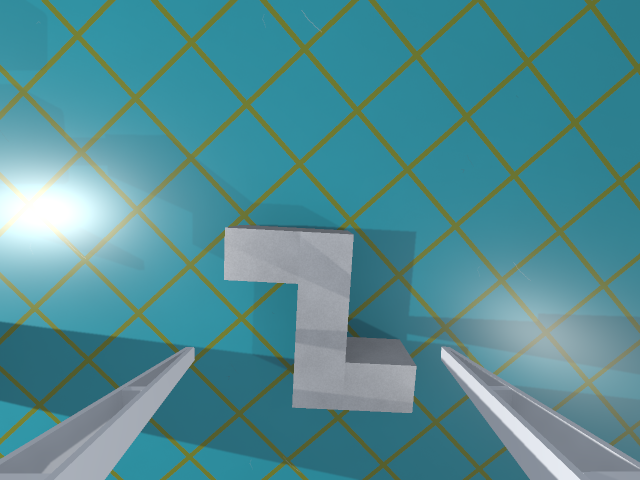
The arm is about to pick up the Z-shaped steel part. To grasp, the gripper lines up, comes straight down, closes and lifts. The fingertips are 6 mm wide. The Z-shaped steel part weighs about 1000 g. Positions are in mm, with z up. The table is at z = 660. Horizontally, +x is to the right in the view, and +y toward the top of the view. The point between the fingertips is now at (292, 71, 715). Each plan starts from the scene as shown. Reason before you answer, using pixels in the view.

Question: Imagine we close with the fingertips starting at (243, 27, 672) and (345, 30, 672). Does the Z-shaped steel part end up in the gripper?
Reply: Open fingertips: (234, 387) and (408, 383)
Their height above the table: 12 mm
Way in: clear.
The fingers overlap it by 18 mm from their tips.
They meet a corner or a slope.
That's too steep for friction to hold.
Answer: No.

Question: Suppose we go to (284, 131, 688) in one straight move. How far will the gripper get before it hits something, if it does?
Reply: Path of the gripper's tip: (318, 353) to (303, 208)
Height above the table: 55 mm to 28 mm
Nothing is in the way.
Answer: All the way

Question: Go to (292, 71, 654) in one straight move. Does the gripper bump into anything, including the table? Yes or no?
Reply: Path of the gripper's tip: (318, 353) to (318, 304)
Height above the table: 55 mm to -6 mm
After 56 mm, a finger hits the table at (404, 302).
Answer: Yes
